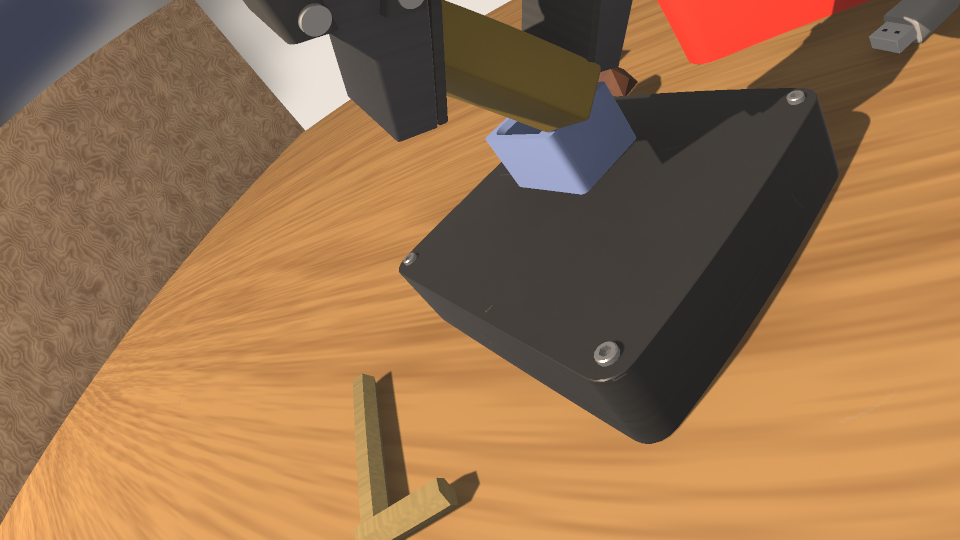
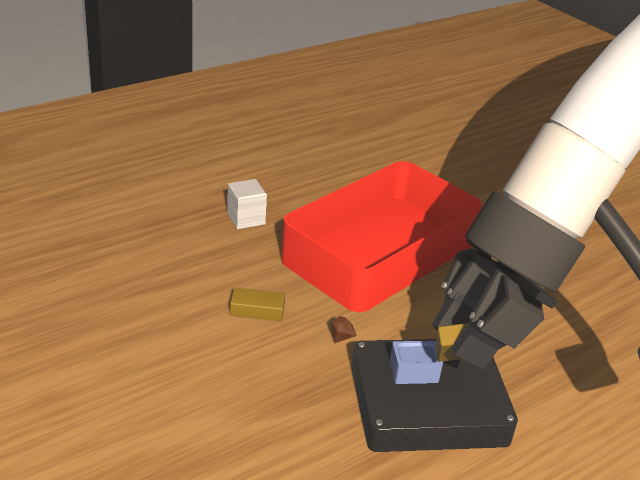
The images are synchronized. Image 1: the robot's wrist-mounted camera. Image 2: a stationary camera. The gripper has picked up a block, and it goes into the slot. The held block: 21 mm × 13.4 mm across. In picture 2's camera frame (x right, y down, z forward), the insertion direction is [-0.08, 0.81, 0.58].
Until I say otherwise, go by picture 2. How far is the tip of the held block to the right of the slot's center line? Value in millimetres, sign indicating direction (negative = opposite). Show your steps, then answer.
Tip at [450, 351], slot at [417, 352]
Gap along the axis ≈ 5.1 mm
Pushed straight in, it lands at [449, 356]
Its miss has a component of 32.3 px right
Scale that way ≈ 1.44 px/mm
Offset = 32.3 / 1.44 = 22.4 mm
Final answer: 22.4
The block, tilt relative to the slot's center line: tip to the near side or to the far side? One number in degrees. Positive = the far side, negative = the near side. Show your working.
If it were straight, the block would be seen about 49° from end-on
It's seen about 16° from end-on
Its tail end leans 49 - 16 = 33° to the near side, so its tip points to the far side
Final answer: 33
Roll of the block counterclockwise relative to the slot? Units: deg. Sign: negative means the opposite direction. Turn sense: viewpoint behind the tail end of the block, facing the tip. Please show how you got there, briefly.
Across its tip, its midline runs from [436, 352] to [465, 349]
Matched to the slot, that would run from [436, 352] to [465, 349]
So it's rolled about 0°
Final answer: 0
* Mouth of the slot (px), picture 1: [541, 111]
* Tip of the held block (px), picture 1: [573, 101]
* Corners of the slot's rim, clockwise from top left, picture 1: [497, 131], [536, 96], [590, 89], [548, 129]
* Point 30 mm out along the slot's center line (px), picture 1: [479, 20]
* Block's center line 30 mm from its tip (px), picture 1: [451, 53]
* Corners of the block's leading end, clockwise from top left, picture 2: [435, 344], [463, 341], [466, 357], [438, 361]
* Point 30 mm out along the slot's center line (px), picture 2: [423, 320]
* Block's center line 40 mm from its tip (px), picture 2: [455, 335]
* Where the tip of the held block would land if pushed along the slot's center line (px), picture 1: [584, 118]
